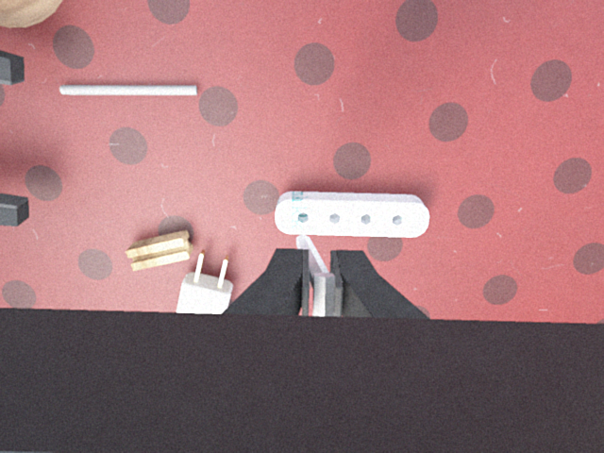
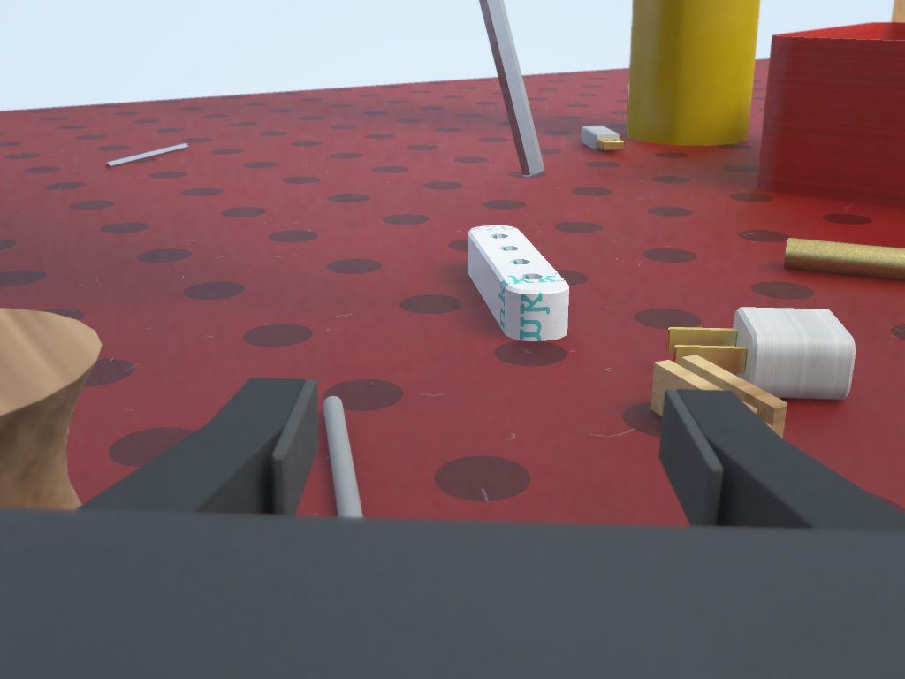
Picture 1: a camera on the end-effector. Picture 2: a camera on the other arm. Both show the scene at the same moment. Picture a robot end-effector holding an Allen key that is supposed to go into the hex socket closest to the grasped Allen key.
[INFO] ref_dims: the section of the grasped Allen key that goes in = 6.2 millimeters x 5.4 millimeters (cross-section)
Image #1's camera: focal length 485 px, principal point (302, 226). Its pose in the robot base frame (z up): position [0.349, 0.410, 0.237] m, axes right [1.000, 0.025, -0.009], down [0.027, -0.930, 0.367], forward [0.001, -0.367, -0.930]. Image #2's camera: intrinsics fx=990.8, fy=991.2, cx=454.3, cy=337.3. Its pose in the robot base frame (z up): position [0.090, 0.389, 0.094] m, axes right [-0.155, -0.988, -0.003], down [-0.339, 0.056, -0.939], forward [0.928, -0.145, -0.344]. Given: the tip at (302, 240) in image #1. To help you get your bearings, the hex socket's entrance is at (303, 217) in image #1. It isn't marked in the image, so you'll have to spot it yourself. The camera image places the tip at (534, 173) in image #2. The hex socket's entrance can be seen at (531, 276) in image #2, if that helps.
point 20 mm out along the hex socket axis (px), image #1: (302, 233)
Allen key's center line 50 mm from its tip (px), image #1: (313, 263)
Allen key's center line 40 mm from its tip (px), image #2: (497, 23)
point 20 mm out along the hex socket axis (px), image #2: (533, 206)
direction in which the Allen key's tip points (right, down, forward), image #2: [0.26, 0.92, 0.30]
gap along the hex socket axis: 28.9 mm
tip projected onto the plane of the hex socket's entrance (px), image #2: (531, 276)
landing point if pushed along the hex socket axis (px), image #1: (303, 217)

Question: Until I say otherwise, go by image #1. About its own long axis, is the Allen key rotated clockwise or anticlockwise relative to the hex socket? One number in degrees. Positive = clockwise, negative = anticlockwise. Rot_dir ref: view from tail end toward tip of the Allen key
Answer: 0.0

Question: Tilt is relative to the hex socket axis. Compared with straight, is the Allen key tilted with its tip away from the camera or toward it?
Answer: It's tilted with its tip away from the camera.

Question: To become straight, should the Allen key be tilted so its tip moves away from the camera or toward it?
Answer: It should be tilted so its tip moves toward the camera.

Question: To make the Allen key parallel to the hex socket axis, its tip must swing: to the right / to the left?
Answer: right

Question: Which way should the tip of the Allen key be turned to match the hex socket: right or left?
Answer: Right
